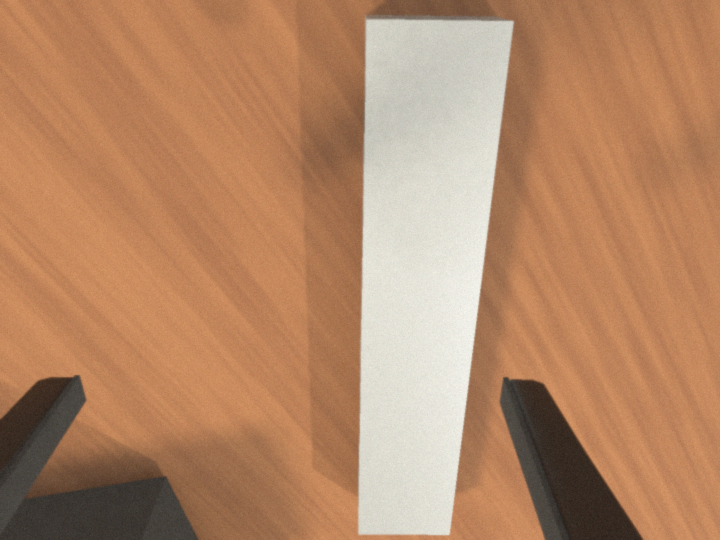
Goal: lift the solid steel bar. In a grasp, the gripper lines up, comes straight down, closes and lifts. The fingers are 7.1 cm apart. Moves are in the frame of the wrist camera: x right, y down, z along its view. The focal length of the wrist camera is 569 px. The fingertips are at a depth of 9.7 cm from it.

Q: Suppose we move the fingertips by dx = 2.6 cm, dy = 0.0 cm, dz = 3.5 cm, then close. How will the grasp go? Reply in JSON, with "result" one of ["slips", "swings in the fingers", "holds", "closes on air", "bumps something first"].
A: {"result": "closes on air"}
